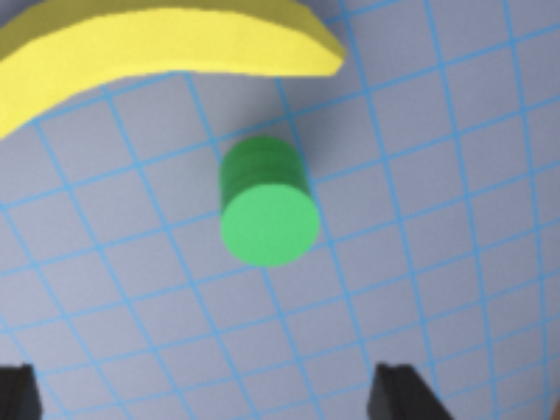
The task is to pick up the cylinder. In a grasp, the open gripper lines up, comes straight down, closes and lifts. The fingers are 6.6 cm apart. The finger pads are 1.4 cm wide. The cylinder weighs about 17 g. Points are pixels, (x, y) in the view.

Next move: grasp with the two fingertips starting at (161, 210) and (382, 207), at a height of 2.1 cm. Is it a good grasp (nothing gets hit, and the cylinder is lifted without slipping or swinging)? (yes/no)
yes
